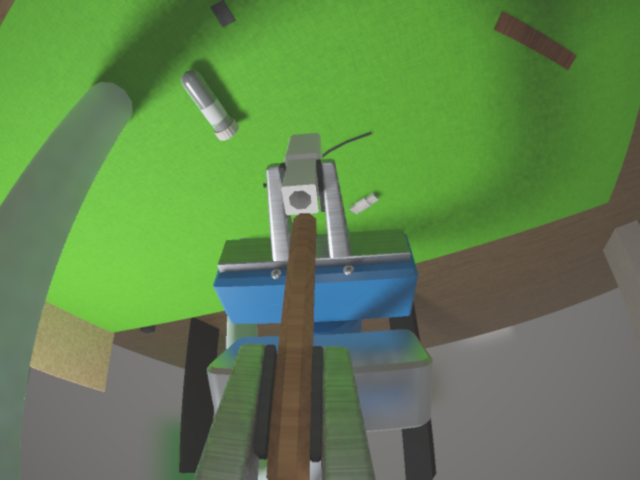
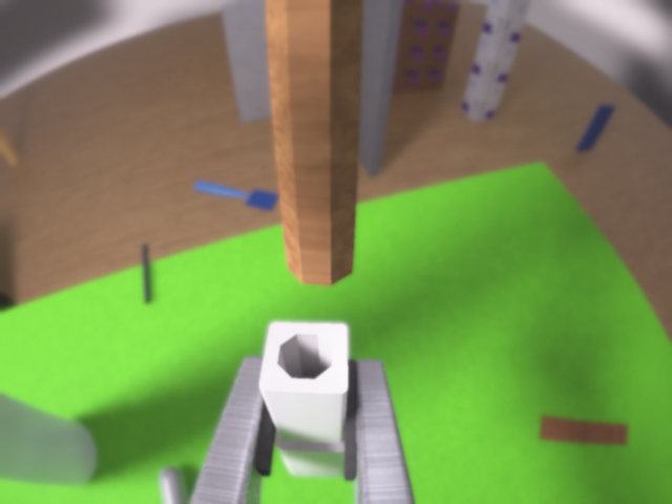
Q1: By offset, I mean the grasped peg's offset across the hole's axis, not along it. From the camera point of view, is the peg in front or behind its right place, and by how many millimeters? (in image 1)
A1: In front, 2 mm
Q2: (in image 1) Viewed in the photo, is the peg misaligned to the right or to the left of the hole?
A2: Right
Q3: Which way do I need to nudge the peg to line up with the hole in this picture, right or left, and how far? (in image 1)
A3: Left, 2 mm
